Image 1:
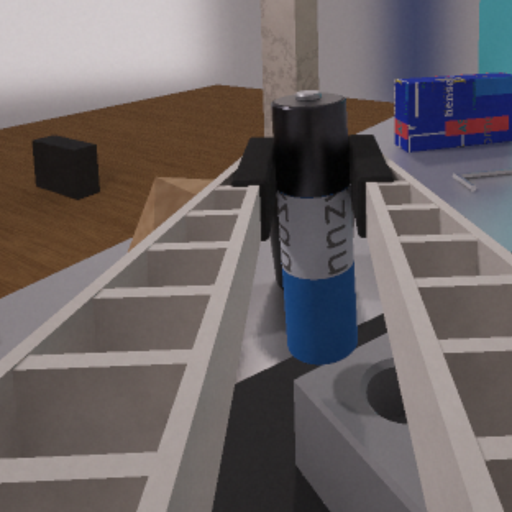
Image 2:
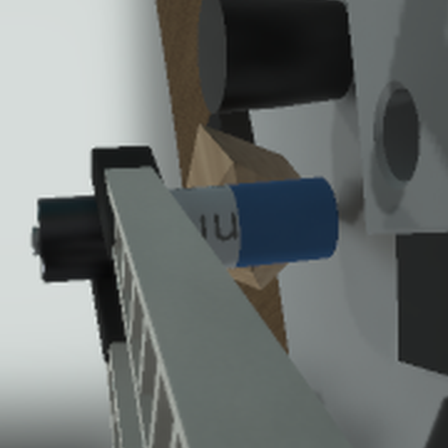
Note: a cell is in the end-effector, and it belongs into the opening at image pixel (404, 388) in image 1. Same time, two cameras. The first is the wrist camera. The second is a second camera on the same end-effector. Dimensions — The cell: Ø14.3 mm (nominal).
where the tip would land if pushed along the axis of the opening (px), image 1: (323, 385)
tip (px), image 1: (322, 341)
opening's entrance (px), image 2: (395, 135)
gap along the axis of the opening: 10 mm
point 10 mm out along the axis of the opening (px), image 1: (405, 342)
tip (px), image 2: (325, 217)
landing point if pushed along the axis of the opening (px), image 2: (375, 214)
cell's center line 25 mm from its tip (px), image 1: (315, 224)
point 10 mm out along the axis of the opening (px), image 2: (341, 137)
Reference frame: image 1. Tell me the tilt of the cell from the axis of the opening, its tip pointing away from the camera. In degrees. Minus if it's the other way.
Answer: 0.3
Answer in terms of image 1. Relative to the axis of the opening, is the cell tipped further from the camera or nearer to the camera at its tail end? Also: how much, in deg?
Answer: 0.3° nearer
